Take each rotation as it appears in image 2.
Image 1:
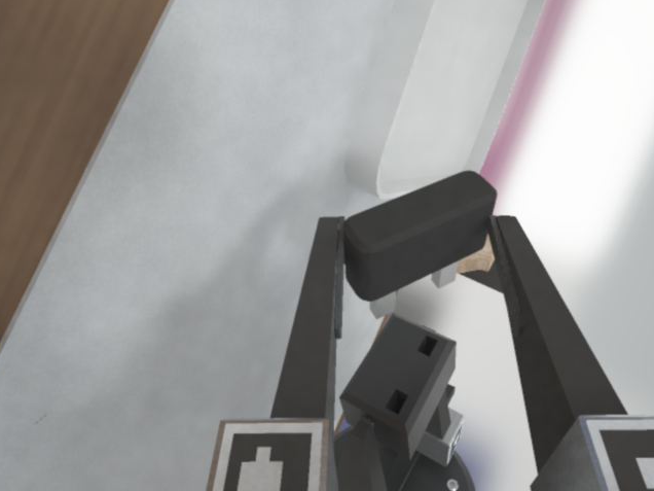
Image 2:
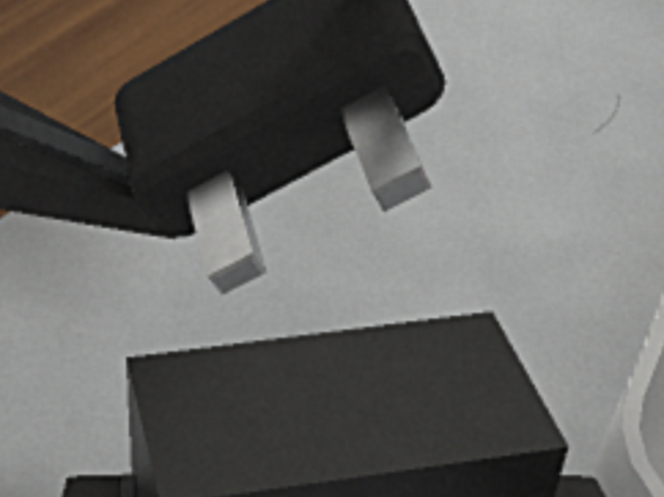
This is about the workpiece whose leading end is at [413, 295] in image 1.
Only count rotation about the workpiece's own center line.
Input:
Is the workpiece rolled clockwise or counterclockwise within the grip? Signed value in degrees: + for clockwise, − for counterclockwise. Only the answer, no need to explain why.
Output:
29
